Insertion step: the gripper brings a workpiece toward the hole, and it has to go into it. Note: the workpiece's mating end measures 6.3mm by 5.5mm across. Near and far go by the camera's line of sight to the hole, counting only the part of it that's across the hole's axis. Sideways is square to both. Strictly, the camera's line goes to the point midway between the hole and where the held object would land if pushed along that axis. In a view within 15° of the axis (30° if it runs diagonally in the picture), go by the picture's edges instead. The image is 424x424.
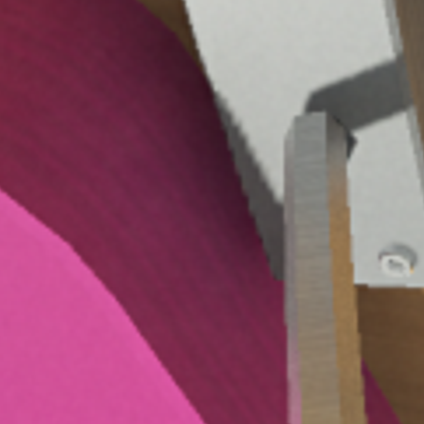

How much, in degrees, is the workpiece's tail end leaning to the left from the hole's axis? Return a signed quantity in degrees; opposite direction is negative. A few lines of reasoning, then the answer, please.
Tip at (314, 131)
30 mm back along its center line: (323, 360)
If it were straight, that would be at (233, 362)
The difference has a component of 84.6 px to the right
At about 11.73 px/mm, that's 84.6 / 11.73 = 7.2 mm
Its tail end leans asin(7.2 / 30) = 14° that way, so its tip points to the left
Answer: -14

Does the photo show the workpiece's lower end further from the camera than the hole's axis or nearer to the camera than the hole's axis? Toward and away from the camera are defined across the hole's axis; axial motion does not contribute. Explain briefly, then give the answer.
Tip at (314, 131), hole at (325, 139)
Gap along the axis ≈ 1.9 mm
Pushed straight in, it lands at (319, 119)
Its miss has a component of 16.7 px nearer to the camera
Scale that way ≈ 6.84 px/mm
Offset = 16.7 / 6.84 = 2.4 mm
Answer: Nearer

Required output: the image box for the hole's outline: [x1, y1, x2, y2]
[294, 116, 357, 162]

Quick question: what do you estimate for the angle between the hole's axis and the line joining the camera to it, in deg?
45 deg
